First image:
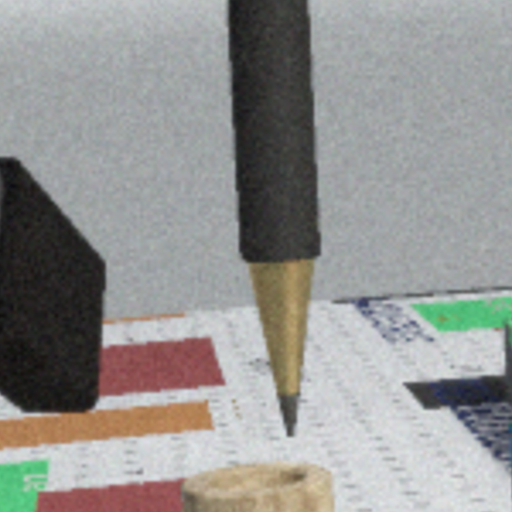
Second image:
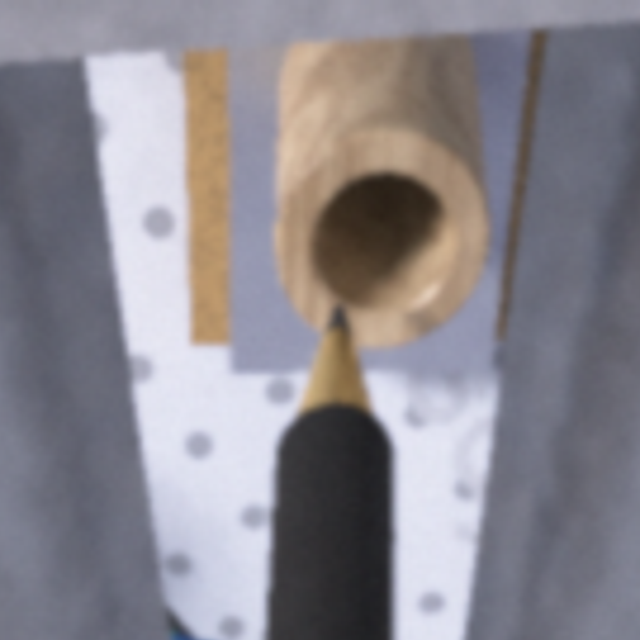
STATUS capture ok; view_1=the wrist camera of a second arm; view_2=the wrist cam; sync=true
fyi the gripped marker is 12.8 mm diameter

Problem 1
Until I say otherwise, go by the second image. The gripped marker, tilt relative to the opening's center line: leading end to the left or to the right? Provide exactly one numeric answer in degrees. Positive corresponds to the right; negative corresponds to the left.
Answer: 1.1
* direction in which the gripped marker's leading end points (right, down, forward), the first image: [0.04, 0.96, 0.28]
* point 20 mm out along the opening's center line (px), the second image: (385,344)
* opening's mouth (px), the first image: (256,477)
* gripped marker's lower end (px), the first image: (290,436)
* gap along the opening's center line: 6.2 mm
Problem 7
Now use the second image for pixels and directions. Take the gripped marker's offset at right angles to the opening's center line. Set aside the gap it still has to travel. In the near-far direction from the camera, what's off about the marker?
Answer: It's too far from the camera.
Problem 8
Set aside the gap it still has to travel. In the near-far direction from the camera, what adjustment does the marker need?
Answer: Move it nearer the camera.
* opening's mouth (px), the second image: (382,246)
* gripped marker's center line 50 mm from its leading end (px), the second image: (331,584)
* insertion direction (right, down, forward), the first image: [0.05, 0.96, 0.26]
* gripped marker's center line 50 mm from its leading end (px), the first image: (273,123)
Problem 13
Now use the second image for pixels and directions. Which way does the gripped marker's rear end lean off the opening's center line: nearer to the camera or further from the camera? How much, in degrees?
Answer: nearer, 0.3°
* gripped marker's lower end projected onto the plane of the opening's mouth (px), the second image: (338,280)
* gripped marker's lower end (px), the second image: (338,309)
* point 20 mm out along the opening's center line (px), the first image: (246,355)
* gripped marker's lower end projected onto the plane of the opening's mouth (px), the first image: (293,474)
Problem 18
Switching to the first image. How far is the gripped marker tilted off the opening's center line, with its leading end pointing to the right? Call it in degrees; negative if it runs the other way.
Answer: -0.8
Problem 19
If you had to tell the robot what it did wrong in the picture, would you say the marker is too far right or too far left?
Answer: I'd say it's too far right.
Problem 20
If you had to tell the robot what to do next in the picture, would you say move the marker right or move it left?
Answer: I'd say move it left.
